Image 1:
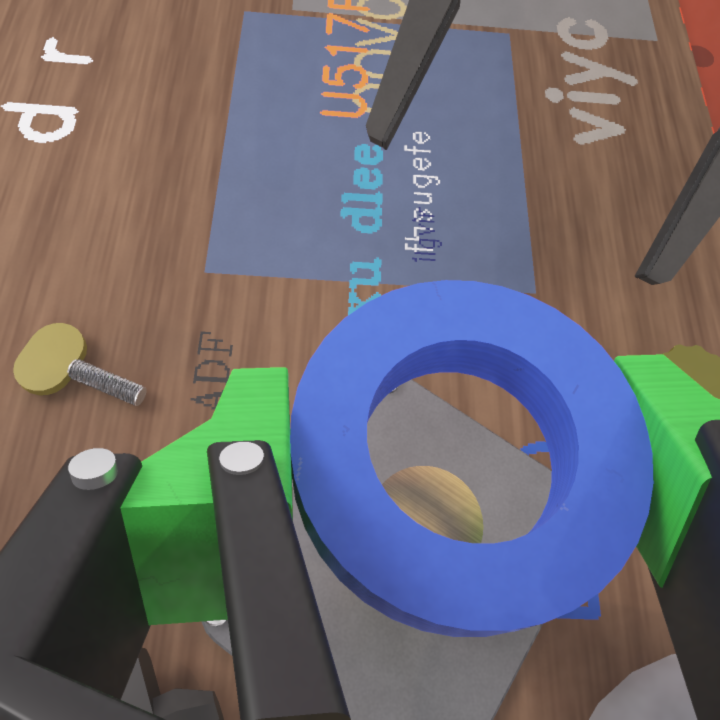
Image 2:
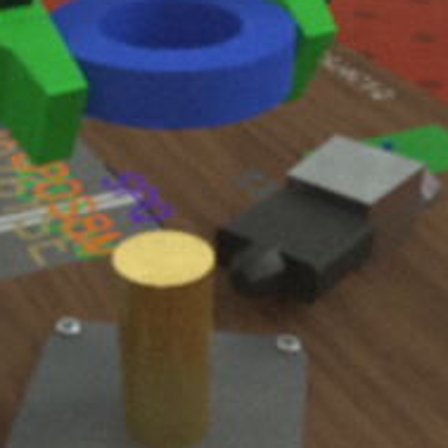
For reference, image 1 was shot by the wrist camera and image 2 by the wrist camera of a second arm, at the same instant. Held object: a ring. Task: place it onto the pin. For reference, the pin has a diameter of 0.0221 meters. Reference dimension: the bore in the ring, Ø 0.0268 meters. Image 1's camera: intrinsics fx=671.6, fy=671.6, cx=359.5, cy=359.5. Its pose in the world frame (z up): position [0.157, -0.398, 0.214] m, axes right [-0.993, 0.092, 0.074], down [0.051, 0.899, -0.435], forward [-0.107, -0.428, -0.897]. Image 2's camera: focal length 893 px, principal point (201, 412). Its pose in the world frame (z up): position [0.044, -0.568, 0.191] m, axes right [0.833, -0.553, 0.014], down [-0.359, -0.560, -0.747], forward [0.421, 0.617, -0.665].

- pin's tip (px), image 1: (426, 521)
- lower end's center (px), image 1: (456, 459)
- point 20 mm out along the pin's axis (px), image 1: (446, 494)
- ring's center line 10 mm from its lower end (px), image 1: (473, 435)
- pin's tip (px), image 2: (163, 257)
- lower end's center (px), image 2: (170, 78)
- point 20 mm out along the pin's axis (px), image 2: (162, 172)
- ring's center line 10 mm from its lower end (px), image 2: (170, 24)
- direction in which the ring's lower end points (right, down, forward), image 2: [-0.01, 0.74, 0.67]
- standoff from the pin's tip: 39 mm
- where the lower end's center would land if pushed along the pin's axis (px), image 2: (172, 254)
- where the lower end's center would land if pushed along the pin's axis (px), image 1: (415, 521)

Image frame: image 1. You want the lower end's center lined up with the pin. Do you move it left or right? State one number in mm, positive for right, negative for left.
2

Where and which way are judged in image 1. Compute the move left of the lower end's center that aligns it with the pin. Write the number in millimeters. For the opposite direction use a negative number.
-2

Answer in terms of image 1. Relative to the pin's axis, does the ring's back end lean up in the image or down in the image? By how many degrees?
0 degrees

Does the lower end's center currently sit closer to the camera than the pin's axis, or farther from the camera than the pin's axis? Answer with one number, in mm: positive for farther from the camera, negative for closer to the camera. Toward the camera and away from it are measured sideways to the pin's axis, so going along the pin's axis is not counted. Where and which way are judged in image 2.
1

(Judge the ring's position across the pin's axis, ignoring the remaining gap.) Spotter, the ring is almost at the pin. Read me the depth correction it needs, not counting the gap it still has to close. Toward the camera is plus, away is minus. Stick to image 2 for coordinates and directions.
+1 mm
